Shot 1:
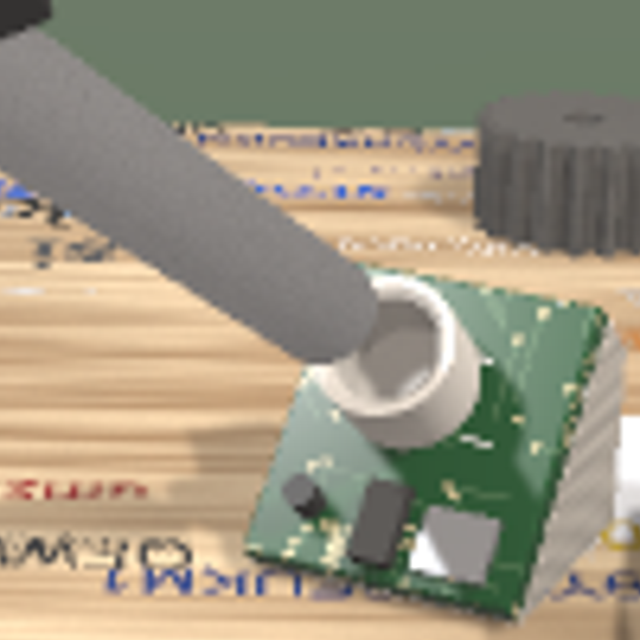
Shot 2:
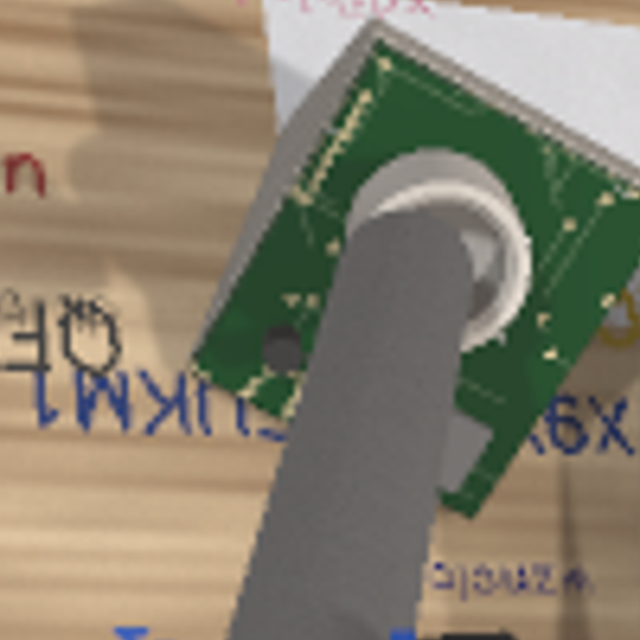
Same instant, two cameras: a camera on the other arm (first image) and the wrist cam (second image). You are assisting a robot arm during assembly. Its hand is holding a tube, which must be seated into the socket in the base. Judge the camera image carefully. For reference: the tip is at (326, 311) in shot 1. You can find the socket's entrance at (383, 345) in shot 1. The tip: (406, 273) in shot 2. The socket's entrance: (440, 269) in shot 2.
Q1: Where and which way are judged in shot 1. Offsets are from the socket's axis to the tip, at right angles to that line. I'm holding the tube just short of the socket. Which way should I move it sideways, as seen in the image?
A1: Right.
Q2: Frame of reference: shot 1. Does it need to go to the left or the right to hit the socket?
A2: right
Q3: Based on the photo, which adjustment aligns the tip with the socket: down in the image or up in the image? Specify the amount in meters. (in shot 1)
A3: down, 0.0014 m
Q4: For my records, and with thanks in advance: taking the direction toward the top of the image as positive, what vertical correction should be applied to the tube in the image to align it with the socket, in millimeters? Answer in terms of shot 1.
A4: -1.4 mm
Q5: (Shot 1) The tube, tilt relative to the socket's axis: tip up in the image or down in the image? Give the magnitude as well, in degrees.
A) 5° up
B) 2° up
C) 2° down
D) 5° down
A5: A
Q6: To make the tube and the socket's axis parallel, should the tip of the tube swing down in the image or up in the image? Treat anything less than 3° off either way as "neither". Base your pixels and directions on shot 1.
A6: down
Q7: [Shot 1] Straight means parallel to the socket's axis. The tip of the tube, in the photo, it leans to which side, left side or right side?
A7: right
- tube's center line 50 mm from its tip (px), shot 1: (115, 167)
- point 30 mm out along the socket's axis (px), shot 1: (304, 244)
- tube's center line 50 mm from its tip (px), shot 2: (356, 489)
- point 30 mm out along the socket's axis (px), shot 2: (465, 369)
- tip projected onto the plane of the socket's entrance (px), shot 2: (400, 248)
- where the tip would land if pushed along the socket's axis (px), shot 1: (347, 338)
